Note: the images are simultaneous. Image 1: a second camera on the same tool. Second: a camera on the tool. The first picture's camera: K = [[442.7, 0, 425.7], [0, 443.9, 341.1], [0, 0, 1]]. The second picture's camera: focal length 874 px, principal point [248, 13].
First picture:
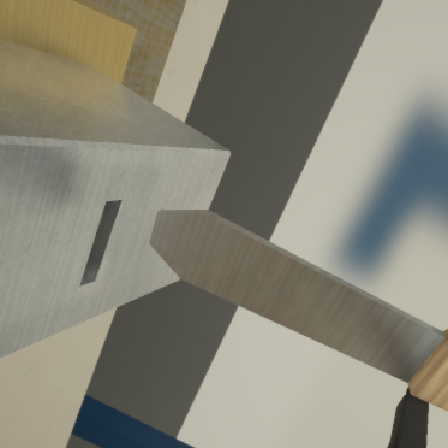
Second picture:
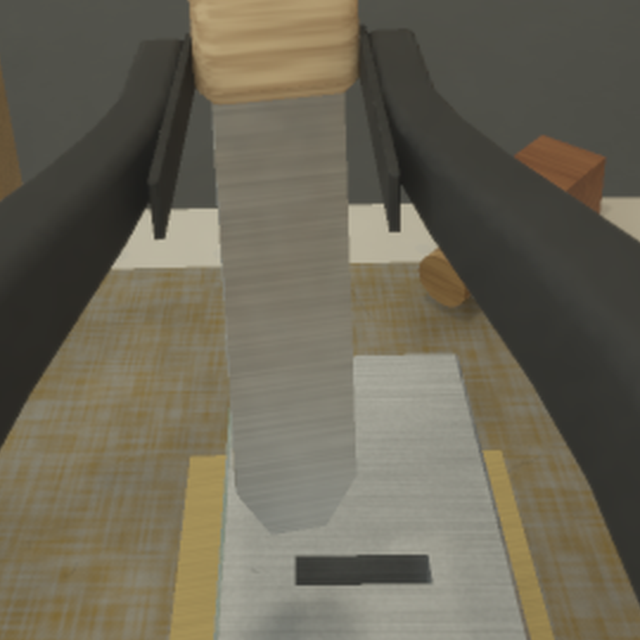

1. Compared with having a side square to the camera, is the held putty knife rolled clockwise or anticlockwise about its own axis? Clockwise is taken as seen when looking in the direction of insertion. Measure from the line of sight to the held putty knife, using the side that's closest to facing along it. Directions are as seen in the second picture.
anticlockwise
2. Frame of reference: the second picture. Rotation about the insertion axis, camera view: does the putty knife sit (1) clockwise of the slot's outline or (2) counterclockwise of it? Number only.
2
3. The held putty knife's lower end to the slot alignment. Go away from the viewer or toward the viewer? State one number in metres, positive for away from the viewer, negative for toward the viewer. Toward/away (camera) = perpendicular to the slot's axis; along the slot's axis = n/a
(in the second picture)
-0.0003
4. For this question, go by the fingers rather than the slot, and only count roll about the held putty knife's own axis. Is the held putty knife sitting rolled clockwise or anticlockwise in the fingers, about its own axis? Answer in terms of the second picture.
anticlockwise
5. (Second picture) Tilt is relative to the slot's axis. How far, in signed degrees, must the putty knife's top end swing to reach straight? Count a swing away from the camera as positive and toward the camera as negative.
-11°
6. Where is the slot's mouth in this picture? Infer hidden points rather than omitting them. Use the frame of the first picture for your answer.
[100, 243]
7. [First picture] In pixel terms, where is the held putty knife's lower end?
[154, 226]
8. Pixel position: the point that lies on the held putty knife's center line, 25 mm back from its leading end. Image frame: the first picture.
[270, 283]
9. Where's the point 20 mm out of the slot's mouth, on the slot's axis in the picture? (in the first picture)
[190, 292]
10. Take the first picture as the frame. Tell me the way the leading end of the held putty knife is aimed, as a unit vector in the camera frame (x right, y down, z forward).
[-0.84, -0.42, -0.33]
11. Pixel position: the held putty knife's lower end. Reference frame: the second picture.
[298, 527]
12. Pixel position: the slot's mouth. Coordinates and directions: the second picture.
[362, 569]
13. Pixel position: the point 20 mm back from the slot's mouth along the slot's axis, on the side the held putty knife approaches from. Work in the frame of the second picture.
[360, 471]
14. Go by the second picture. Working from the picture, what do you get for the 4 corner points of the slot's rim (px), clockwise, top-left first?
[294, 555], [428, 554], [433, 584], [295, 585]
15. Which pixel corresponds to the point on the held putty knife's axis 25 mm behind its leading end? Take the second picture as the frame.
[290, 374]
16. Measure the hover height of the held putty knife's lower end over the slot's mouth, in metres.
0.0085
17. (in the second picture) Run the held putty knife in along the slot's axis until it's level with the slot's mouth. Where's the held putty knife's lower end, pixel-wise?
[300, 567]
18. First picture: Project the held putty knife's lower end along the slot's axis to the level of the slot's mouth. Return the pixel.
[114, 203]
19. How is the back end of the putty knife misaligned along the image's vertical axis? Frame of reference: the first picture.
Tilted up
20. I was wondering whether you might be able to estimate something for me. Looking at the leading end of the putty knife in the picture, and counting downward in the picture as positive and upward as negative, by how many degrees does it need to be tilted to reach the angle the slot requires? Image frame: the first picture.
-5°
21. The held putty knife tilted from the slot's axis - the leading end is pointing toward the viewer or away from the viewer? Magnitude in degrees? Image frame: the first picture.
10° toward
